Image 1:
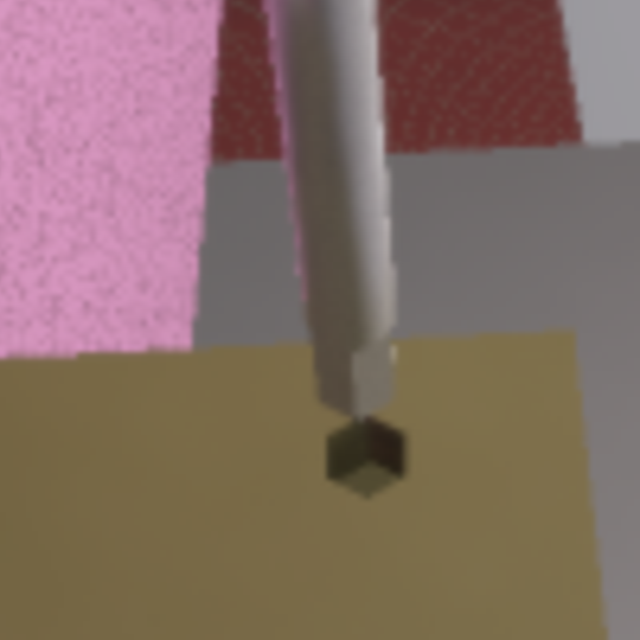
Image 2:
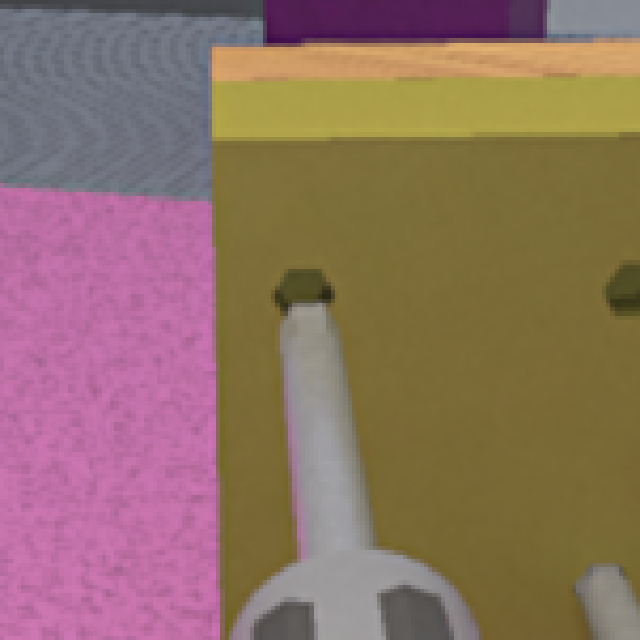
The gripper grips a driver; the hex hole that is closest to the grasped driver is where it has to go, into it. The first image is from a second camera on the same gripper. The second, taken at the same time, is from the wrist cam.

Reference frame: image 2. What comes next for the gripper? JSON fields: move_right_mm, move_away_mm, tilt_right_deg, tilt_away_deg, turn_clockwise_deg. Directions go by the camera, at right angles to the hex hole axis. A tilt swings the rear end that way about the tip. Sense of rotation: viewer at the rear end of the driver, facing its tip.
{"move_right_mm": 0.0, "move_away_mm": -0.3, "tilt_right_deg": 0, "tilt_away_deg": 0, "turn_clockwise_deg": 0}
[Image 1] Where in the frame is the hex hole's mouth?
(366, 455)
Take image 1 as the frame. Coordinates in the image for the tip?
(356, 384)
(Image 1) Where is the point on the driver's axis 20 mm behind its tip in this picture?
(341, 231)
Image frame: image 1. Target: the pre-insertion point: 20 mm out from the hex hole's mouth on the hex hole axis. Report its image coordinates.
(354, 315)
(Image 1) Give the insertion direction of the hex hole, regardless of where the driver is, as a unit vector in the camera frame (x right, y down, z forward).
[0.05, 0.70, 0.71]
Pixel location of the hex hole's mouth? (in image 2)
(303, 295)
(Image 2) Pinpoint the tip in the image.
(308, 328)
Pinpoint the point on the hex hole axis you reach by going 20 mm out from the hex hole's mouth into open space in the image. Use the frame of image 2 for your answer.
(311, 355)
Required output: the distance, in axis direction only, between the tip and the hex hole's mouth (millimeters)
10.6 mm
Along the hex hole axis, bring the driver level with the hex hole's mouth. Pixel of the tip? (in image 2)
(304, 298)
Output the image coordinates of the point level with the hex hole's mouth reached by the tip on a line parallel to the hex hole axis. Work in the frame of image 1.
(363, 456)
